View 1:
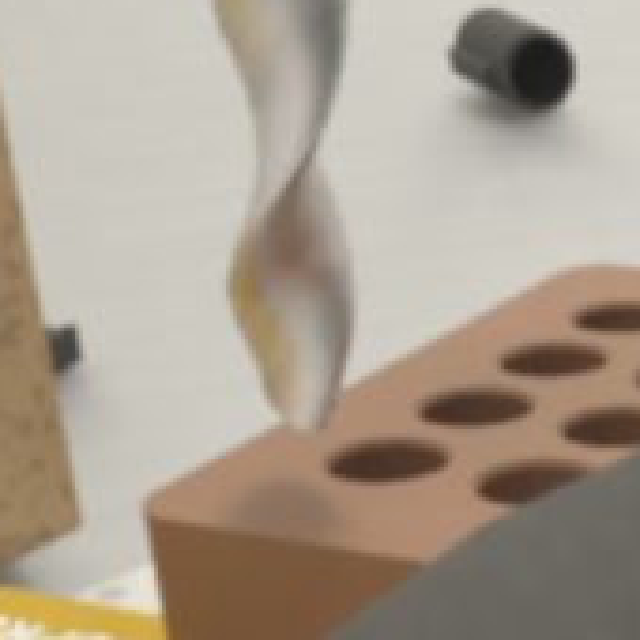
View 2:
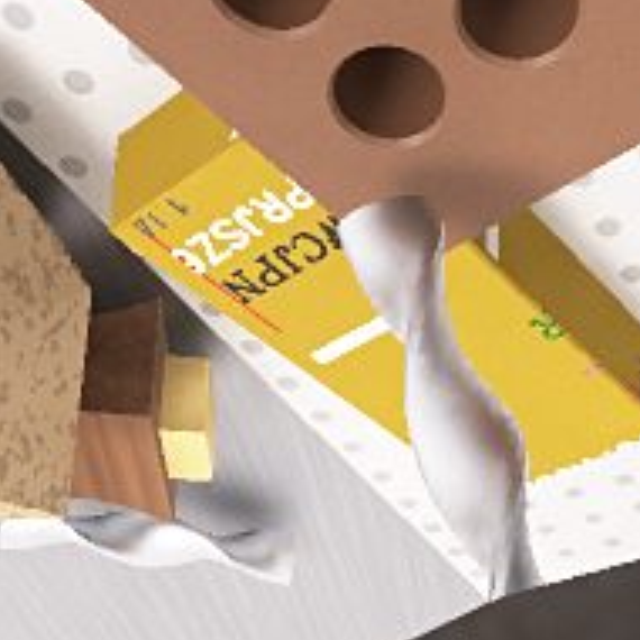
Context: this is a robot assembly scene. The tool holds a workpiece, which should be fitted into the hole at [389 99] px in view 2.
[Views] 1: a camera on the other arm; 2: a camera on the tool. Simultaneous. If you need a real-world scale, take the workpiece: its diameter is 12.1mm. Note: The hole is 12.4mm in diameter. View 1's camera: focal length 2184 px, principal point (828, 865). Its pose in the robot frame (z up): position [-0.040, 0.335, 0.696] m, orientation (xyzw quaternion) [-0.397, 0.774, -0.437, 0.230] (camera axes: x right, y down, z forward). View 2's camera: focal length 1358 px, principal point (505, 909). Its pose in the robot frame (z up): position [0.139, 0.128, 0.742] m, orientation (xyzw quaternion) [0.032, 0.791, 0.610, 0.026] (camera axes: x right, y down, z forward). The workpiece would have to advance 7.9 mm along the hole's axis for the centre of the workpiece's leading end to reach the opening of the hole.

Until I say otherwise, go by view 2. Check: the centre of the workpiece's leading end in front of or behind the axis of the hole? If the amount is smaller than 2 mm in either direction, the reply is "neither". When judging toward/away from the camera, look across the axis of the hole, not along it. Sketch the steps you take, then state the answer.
View 2: leading end at (387, 216), hole at (389, 99)
View 1: leading end at (295, 397), hole at (387, 459)
Let g be the gap along the axis, d the offset away from view 2's camera, and s the offset to the right in view 2
s ≈ 0.2 mm
In view 2 it looks 11.6 mm out along the axis: 0.7 g + 0.71 d = 11.6
In view 1 it looks 6.8 mm out along the axis: 0.94 g - 0.07 d - 0.33 s = 6.8
Solving: g = 7.9 mm, d = 8.5 mm
So: Behind

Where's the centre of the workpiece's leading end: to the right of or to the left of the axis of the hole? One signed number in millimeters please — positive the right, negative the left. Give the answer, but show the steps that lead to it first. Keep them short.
Leading end at (387, 216), hole at (389, 99)
Gap along the axis ≈ 7.9 mm
Pushed straight in, it lands at (389, 159)
Its miss has a component of 1.9 px to the right
Scale that way ≈ 8.89 px/mm
Offset = 1.9 / 8.89 = 0.2 mm
So: +0.2

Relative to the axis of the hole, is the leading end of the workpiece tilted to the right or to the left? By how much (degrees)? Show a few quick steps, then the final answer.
Leading end at (387, 216)
30 mm back along its center line: (465, 436)
If it were straight, that would be at (381, 446)
The difference has a component of 83.7 px to the right
At about 9.17 px/mm, that's 83.7 / 9.17 = 9.1 mm
Its rear end leans asin(9.1 / 30) = 18° that way, so its leading end points to the left
So: Left, 18°

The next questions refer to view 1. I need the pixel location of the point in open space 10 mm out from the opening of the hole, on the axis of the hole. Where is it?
(376, 365)

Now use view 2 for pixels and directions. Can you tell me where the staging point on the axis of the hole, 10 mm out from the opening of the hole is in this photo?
(387, 174)

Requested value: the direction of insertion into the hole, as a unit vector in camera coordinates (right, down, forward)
[0.00, -0.97, 0.25]

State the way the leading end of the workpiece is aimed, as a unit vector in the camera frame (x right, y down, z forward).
[-0.30, -0.92, 0.24]

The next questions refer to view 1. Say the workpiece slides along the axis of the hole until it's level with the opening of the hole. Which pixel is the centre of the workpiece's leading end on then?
(305, 473)

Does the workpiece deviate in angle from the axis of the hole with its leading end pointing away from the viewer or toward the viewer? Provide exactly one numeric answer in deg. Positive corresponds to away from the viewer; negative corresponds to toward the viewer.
+17

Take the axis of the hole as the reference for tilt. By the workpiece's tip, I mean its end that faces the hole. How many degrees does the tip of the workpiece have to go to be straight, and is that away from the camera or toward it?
17°, toward the camera

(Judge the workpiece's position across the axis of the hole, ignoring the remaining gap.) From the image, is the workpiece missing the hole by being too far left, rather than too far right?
Yes

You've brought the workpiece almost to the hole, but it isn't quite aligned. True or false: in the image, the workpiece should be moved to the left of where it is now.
False
